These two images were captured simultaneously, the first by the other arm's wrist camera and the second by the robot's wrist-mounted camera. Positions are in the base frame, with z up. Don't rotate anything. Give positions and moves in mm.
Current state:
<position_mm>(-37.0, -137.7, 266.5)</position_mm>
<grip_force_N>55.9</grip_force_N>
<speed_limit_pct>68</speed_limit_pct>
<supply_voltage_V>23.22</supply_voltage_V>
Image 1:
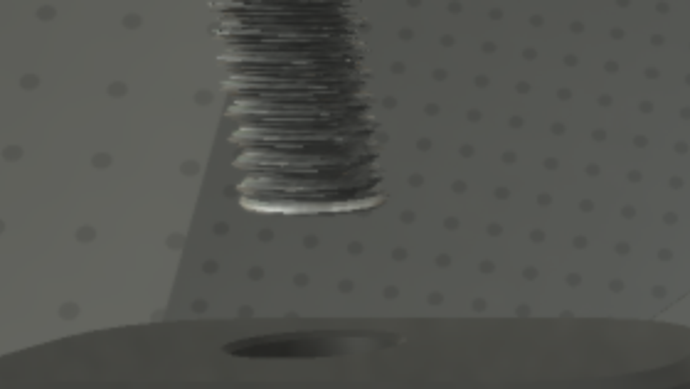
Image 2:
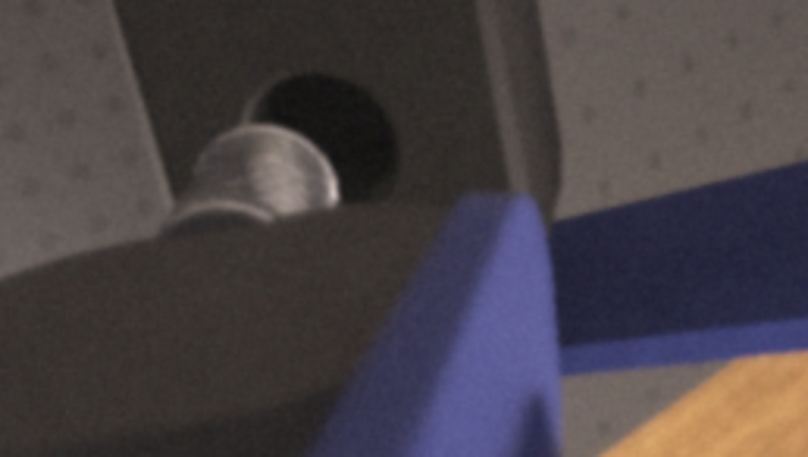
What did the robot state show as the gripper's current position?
(-37.0, -137.7, 266.5)
